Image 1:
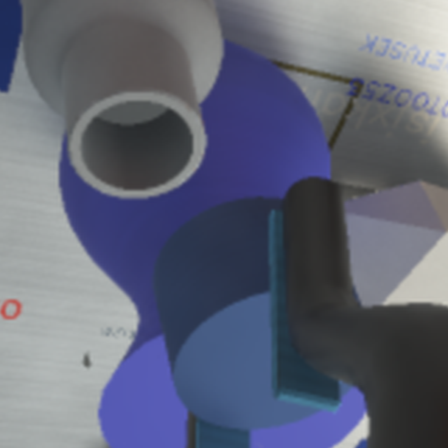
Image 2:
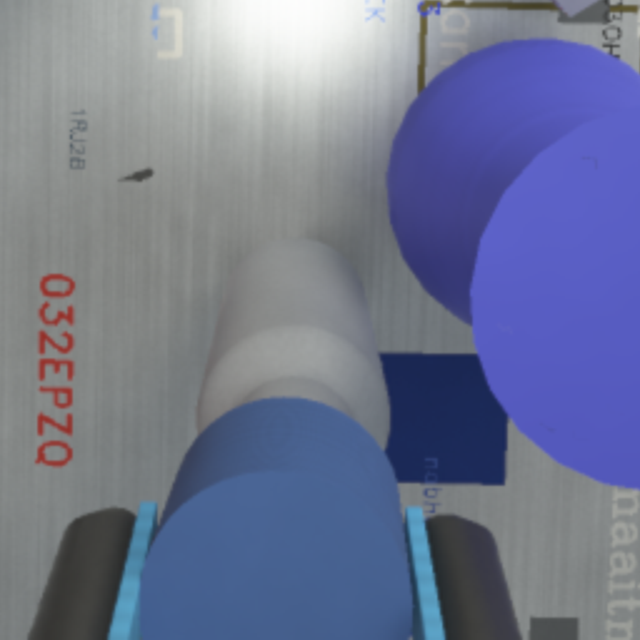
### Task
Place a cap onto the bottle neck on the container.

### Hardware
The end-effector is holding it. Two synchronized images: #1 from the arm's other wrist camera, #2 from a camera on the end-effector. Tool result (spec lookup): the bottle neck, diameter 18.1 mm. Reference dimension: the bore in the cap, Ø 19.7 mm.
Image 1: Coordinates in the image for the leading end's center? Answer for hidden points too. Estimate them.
[246, 269]
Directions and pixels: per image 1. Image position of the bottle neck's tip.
[137, 147]
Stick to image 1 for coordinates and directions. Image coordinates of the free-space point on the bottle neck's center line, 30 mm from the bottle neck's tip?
[160, 314]
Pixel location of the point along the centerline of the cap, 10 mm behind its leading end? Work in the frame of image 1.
[263, 327]
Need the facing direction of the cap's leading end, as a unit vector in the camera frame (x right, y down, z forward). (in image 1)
[-0.23, -0.72, 0.66]
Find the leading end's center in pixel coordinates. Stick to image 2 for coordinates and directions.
[286, 508]
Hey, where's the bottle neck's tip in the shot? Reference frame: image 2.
[292, 500]
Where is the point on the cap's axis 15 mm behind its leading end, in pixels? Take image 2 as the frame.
[275, 602]
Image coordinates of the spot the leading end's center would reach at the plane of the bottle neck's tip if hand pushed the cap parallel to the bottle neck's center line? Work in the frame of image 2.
[288, 410]
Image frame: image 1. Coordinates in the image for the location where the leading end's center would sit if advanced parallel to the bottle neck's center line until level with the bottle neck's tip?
[221, 157]
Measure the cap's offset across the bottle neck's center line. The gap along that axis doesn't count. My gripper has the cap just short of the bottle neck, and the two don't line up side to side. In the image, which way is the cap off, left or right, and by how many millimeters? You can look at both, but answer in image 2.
Left, 1 mm
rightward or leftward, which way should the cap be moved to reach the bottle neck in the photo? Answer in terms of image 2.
rightward
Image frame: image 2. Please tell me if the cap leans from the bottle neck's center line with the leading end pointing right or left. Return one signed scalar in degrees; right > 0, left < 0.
2.8
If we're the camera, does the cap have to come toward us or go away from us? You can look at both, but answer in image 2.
away from us
